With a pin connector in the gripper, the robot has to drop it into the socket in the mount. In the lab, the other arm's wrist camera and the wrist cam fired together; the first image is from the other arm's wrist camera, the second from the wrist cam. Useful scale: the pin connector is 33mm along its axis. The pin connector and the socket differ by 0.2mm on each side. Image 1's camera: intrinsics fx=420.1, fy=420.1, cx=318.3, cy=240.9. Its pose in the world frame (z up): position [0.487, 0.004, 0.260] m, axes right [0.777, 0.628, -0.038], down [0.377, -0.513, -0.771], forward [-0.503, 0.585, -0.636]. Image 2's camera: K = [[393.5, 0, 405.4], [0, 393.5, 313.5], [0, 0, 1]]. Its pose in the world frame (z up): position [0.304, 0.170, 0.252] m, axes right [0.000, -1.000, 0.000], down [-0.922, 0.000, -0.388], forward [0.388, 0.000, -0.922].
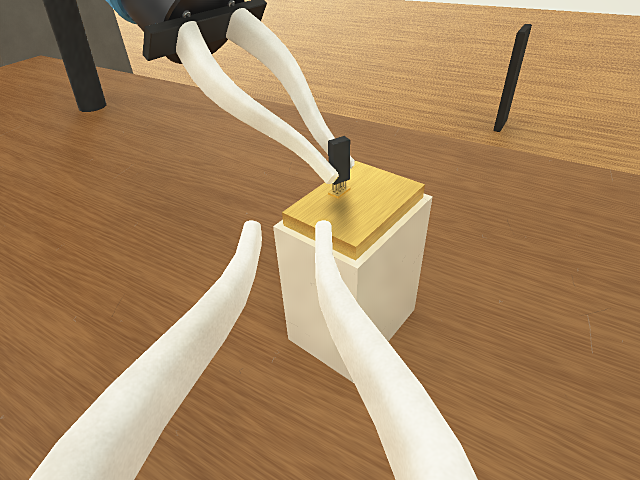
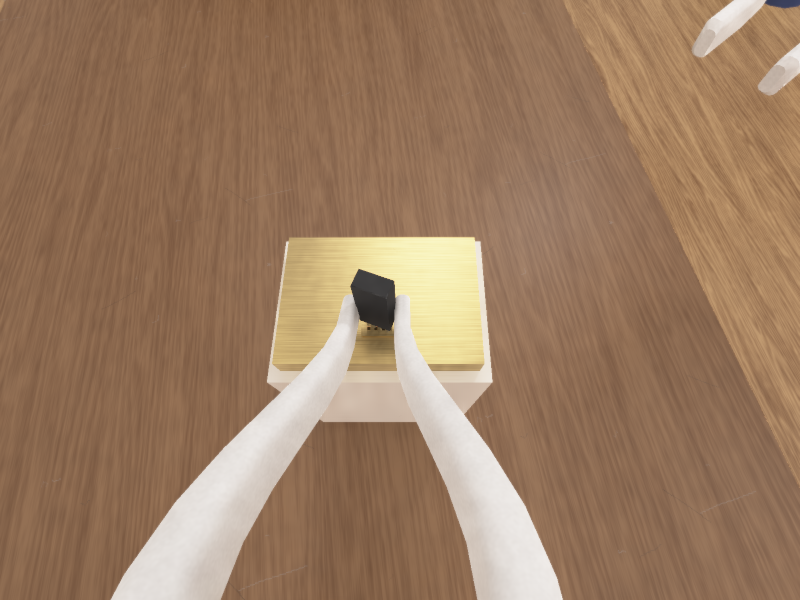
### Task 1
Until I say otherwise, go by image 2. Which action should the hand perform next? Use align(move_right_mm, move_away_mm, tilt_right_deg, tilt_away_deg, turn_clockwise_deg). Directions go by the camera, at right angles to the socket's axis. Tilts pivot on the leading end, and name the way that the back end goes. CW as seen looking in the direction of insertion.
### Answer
align(0.0, 0.0, 0, 0, -21)
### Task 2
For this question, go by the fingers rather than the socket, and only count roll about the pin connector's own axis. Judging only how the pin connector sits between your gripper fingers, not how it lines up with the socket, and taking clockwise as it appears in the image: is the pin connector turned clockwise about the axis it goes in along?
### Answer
Yes
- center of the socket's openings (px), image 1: (339, 189)
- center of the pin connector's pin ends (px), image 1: (339, 189)
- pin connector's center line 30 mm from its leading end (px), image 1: (339, 144)
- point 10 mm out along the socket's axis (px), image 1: (339, 175)
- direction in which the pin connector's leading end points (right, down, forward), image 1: [0.04, 0.77, 0.64]
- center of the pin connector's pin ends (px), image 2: (379, 325)
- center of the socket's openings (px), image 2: (379, 325)
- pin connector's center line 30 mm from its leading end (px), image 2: (373, 287)
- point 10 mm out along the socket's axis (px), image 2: (377, 314)
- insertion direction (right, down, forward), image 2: [0.00, 0.39, 0.92]
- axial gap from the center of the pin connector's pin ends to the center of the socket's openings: 0.2 mm
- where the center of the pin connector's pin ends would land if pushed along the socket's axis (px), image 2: (379, 325)
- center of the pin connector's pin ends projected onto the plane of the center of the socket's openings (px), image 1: (339, 189)
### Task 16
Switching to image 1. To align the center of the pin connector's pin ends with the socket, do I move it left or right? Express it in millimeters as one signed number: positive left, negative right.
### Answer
0.0
